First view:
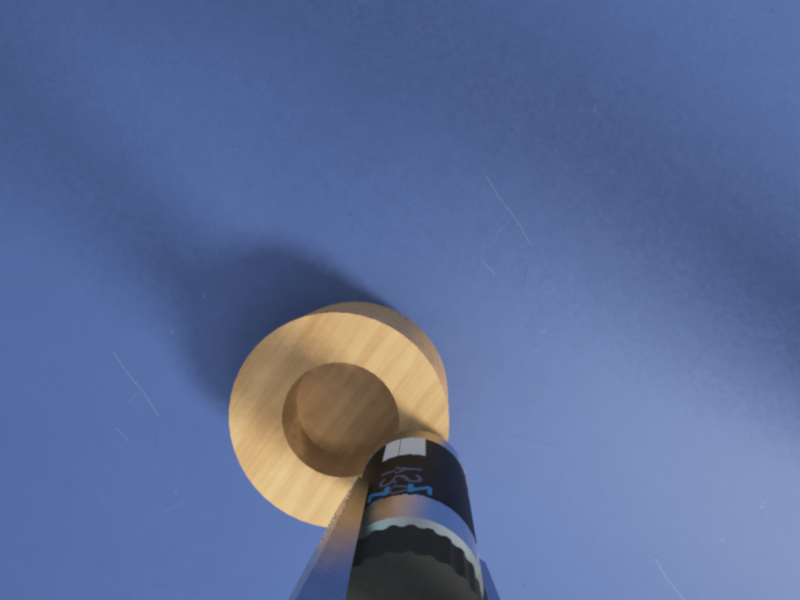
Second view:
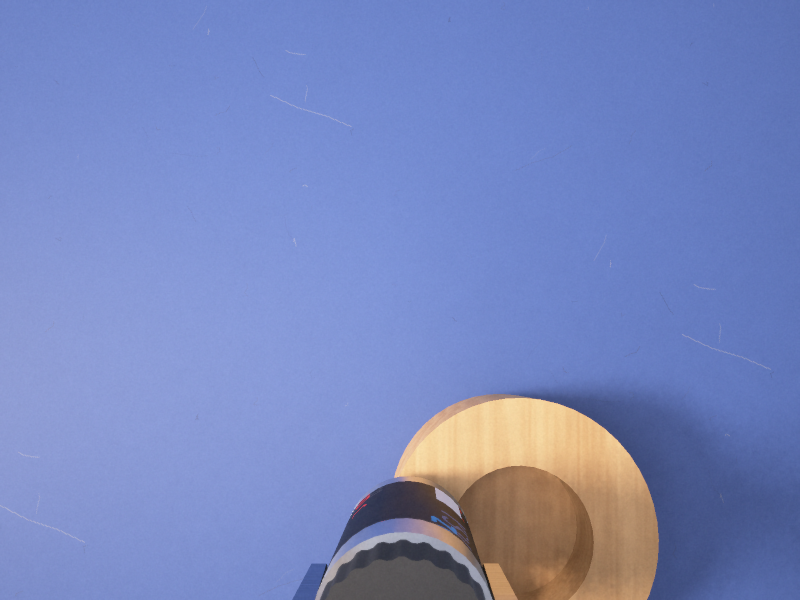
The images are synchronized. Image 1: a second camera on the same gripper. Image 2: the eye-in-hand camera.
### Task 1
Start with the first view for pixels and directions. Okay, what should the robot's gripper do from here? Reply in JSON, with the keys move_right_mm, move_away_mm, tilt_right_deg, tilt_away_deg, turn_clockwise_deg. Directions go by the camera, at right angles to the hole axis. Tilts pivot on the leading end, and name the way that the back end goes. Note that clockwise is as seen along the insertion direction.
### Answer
{"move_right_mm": -37.5, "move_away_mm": -12.1, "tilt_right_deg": -1, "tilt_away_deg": 1, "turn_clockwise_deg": 0}
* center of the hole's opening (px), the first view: (340, 420)
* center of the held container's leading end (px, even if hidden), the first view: (414, 477)
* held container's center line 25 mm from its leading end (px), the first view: (412, 507)
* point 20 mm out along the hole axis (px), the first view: (329, 438)
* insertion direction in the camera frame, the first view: [0.06, -0.10, 0.99]
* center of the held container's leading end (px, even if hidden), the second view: (408, 538)
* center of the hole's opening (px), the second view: (521, 540)
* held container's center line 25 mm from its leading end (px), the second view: (406, 562)
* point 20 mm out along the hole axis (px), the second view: (533, 557)
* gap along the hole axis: 2 mm
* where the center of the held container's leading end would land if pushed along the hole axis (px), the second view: (408, 536)
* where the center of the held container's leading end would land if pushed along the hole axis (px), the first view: (415, 474)
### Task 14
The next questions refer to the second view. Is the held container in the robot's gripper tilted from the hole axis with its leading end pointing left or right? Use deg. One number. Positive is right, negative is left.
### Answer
1.1
